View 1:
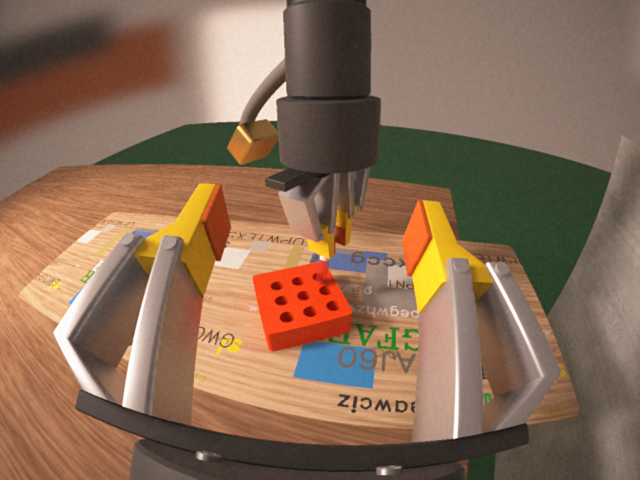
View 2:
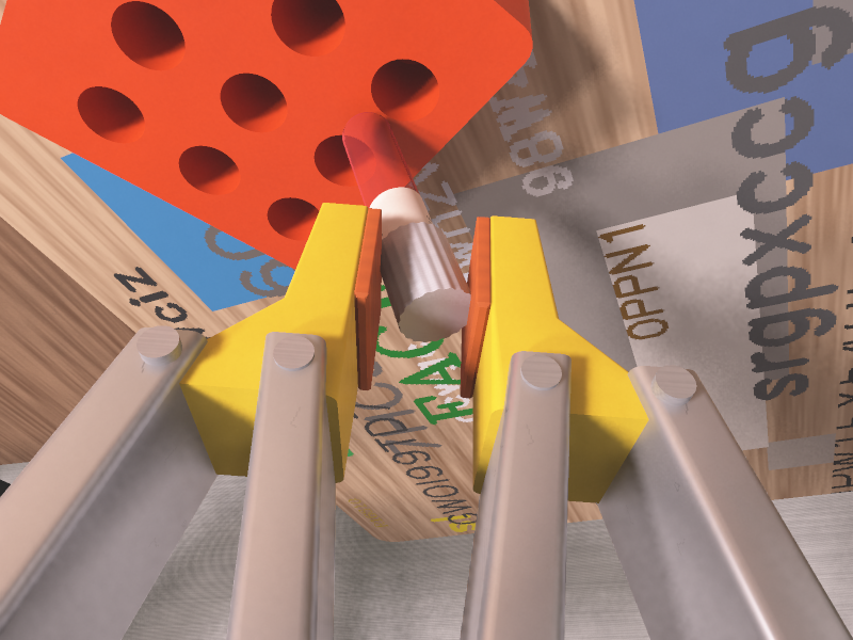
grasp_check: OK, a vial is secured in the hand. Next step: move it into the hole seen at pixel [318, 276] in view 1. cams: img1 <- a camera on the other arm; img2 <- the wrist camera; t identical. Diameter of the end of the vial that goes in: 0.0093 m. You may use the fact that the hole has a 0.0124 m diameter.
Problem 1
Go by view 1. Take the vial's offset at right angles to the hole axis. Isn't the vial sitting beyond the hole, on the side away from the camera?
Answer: No
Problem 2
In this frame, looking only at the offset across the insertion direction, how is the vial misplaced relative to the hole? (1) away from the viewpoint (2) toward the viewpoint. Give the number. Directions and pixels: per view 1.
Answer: 2
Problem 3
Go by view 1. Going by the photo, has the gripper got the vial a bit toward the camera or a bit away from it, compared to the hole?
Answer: A bit toward the camera, 10.1 mm.
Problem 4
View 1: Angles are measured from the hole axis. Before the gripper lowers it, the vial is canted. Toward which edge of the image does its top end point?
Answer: Right
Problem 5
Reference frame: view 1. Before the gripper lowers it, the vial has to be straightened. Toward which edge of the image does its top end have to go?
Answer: Left
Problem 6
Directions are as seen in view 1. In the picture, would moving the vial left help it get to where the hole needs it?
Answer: Yes
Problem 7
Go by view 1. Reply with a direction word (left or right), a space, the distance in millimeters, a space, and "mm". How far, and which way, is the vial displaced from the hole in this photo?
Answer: right 1.5 mm
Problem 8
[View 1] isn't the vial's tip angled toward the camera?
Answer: yes
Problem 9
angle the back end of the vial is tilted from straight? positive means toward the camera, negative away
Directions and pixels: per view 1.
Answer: -16°
